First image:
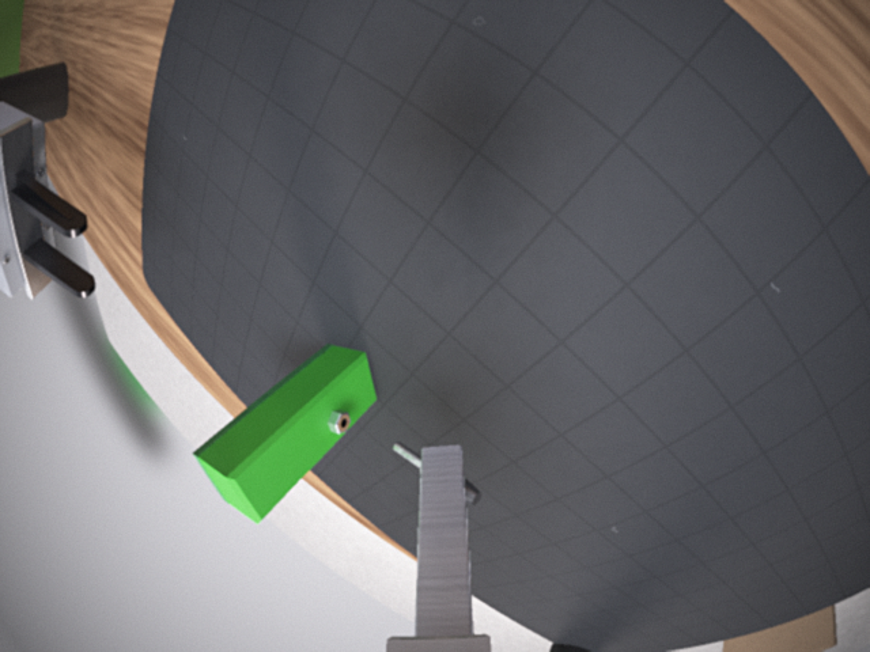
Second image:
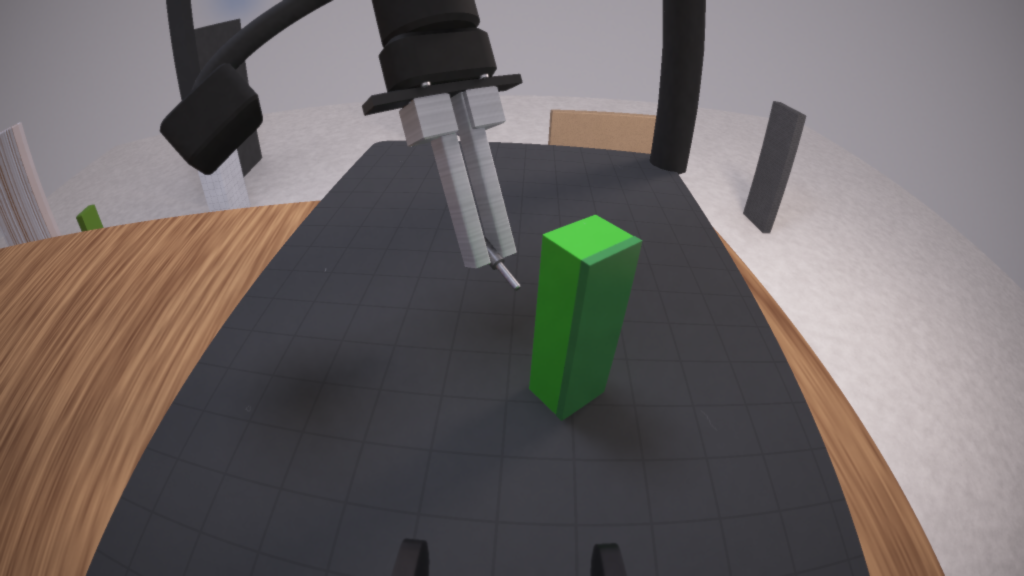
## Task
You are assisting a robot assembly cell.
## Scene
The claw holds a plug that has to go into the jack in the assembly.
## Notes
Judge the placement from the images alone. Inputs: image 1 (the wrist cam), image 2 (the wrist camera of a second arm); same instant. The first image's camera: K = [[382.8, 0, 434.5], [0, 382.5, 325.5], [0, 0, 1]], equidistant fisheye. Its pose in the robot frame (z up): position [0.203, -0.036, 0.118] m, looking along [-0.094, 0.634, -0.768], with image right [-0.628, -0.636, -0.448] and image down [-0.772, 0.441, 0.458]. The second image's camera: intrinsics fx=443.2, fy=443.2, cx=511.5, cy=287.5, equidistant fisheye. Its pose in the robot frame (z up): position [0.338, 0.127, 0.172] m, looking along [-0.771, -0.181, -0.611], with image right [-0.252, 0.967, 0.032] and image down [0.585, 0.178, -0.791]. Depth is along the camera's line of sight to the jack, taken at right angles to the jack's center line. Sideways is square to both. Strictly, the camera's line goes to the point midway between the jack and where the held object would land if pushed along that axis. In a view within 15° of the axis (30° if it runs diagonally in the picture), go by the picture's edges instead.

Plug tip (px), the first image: [396, 445]
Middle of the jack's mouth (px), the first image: [343, 423]
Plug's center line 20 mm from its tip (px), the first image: [431, 469]
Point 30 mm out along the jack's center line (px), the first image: [401, 442]
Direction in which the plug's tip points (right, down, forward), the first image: [-0.71, -0.26, 0.66]
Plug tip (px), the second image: [518, 288]
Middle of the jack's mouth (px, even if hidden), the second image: [551, 321]
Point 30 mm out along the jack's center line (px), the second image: [512, 289]
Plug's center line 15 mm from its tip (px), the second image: [501, 268]
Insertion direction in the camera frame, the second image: [0.61, 0.50, -0.62]
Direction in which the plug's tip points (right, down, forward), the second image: [0.57, 0.72, -0.40]
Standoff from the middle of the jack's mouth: 27.6 mm
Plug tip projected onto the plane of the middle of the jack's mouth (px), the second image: [554, 317]
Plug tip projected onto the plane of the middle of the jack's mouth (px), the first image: [343, 427]
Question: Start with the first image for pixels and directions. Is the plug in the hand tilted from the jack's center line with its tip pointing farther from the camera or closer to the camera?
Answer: Farther
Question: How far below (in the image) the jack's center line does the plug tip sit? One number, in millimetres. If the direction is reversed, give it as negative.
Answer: 2.0
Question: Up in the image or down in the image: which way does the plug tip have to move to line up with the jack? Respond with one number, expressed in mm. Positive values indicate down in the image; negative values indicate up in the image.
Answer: -2.0
